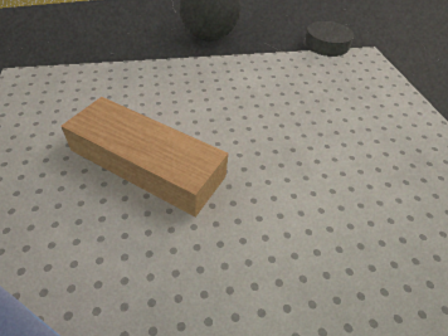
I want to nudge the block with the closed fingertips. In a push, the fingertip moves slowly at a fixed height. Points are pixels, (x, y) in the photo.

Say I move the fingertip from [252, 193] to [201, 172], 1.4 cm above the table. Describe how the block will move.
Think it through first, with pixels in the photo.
In the photo, it goes mostly left.
The center of mass is at [144, 151].
The push's line passes through the center of mass.
Pushing left, through the center of mass, slides it with almost no turn.
Answer: It slides along with almost no turn.
